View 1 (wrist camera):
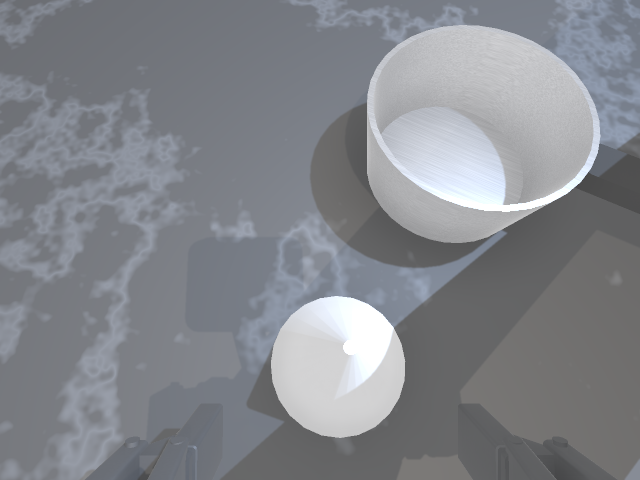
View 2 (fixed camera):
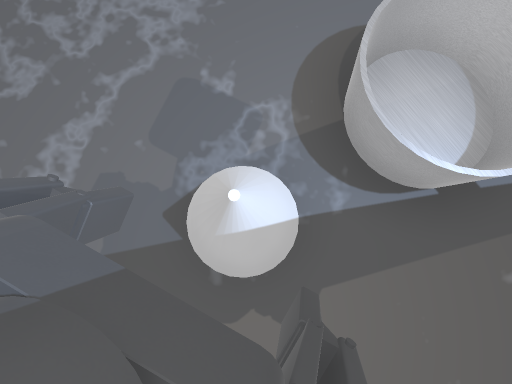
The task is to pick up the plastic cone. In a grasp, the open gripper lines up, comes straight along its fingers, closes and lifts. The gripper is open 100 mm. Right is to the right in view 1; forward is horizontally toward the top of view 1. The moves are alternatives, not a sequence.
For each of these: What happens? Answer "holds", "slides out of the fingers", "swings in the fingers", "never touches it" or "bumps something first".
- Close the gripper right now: never touches it
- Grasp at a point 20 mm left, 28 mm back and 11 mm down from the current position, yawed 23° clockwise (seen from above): never touches it
